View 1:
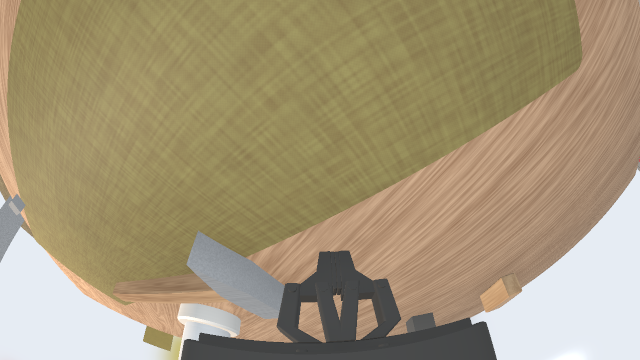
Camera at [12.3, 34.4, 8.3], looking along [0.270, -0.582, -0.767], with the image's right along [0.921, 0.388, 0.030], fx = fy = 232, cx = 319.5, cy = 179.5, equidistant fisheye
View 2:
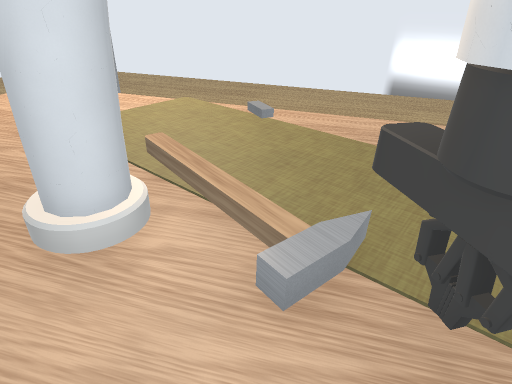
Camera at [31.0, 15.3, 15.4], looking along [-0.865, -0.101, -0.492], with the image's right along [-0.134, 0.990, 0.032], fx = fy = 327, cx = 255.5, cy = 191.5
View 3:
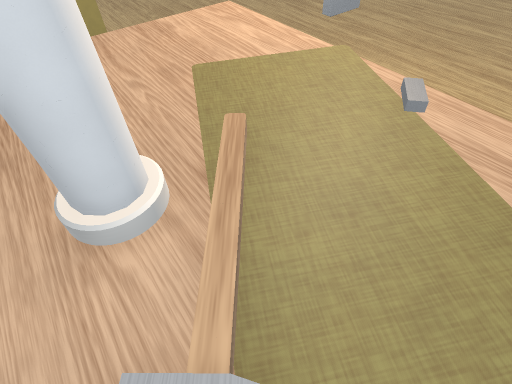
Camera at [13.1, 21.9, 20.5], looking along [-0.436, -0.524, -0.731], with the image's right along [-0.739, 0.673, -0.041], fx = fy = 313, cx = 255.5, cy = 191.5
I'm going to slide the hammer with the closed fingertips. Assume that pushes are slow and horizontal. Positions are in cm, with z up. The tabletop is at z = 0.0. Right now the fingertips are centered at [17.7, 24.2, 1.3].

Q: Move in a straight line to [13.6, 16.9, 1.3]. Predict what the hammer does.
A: It slides along with almost no turn.
